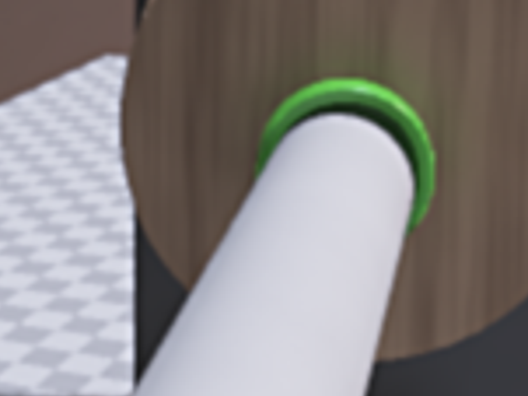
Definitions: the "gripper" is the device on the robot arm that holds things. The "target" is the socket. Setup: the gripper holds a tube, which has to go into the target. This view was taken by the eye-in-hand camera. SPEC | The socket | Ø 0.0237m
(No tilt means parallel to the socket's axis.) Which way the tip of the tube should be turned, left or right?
It should be turned to the left.
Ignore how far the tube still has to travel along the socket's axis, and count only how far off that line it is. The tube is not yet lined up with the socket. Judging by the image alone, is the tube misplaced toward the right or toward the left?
Toward the left
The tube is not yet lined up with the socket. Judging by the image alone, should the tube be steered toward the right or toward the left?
Toward the right
